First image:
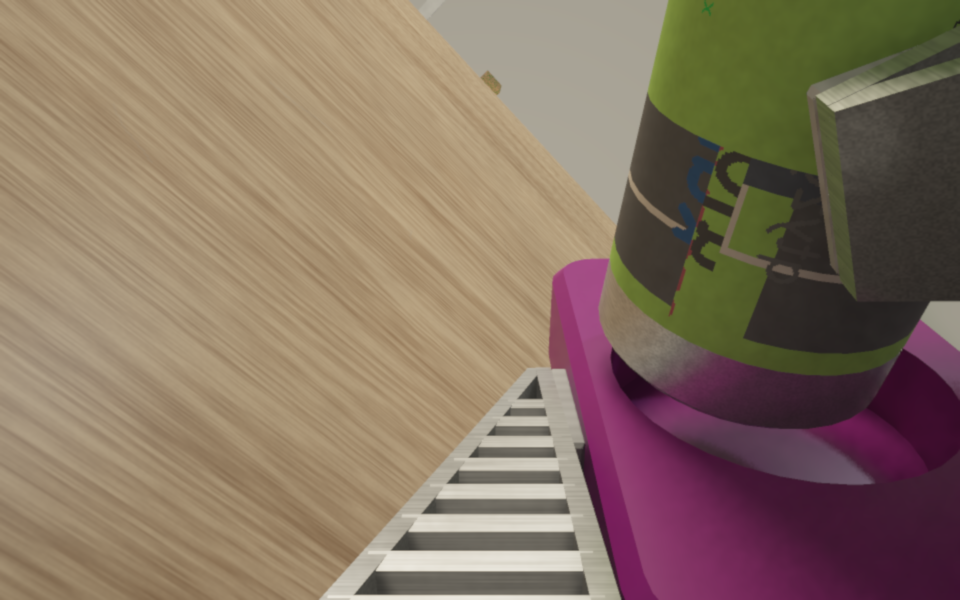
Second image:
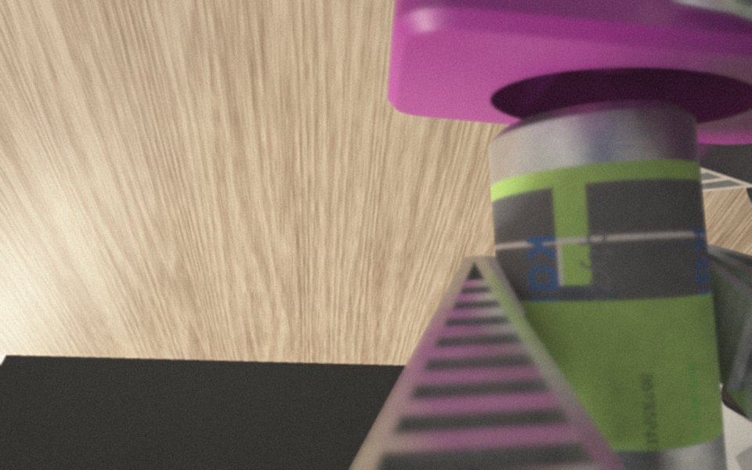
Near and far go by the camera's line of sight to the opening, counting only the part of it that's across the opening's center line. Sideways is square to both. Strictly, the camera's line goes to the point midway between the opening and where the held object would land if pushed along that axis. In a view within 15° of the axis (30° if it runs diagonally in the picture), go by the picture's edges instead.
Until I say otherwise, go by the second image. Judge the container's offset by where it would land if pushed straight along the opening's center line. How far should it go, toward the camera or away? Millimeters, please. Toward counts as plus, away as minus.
+4.3 mm

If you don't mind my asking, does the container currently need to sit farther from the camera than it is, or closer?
closer

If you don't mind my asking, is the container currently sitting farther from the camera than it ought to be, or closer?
farther

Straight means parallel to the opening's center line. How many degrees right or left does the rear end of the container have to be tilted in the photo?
10° left.

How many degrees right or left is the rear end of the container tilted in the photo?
10° right.

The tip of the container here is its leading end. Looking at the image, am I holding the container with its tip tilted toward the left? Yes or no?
Yes

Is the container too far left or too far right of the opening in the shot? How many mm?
Left, 4.4 mm

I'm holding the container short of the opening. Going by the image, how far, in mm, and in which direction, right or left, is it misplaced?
4.4 mm, left

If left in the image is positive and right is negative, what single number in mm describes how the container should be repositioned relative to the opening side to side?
-4.4 mm
